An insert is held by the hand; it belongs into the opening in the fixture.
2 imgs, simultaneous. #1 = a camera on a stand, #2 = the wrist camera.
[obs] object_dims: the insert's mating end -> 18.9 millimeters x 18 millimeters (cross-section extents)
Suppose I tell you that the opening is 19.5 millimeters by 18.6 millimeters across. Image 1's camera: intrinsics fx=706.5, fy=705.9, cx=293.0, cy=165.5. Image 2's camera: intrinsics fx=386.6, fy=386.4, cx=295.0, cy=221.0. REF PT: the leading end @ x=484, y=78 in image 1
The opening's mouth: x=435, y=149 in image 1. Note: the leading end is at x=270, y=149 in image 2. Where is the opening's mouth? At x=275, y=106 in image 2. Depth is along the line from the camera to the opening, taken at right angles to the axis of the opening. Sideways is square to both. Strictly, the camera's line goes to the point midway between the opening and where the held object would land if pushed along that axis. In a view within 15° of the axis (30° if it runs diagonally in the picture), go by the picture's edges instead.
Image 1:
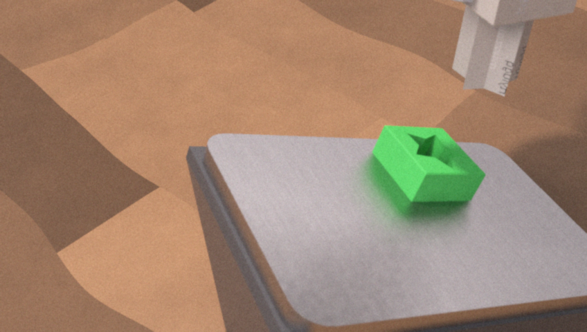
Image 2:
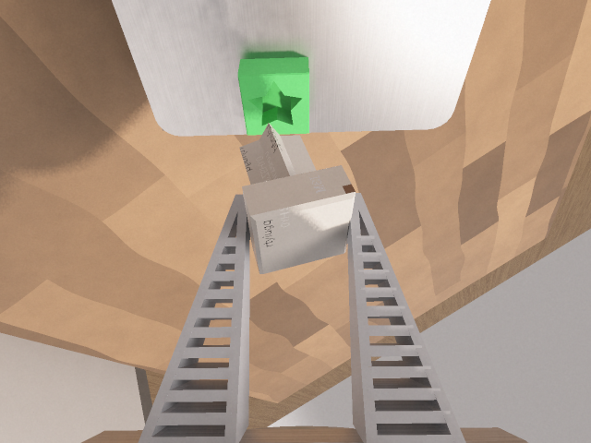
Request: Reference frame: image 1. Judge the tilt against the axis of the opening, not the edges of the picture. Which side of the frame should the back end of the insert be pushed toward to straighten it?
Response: Right
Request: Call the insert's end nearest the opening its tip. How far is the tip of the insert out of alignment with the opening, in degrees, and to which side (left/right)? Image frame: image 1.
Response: 11.9 degrees, right
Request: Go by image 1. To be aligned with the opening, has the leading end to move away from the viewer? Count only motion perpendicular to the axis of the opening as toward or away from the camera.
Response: yes
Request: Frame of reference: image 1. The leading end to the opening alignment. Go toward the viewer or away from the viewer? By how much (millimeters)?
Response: 2.2 mm away
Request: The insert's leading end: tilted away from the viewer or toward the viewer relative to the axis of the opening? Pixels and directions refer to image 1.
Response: away
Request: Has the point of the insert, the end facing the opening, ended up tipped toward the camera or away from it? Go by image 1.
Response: Away from it
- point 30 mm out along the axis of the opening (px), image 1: x=477, y=66
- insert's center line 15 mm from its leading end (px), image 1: x=495, y=32
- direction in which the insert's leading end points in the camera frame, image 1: [-0.05, 0.78, 0.62]
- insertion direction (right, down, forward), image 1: [-0.31, 0.79, 0.52]
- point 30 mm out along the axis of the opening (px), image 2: x=273, y=162
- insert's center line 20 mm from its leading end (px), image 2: x=288, y=195
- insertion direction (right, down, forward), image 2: [0.00, -0.77, 0.64]
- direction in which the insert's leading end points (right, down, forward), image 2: [-0.28, -0.75, 0.60]
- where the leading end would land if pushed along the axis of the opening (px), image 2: x=273, y=97
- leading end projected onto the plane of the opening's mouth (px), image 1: x=443, y=156
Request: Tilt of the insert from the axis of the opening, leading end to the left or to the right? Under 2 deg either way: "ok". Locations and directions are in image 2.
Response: left
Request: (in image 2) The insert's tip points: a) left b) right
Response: a
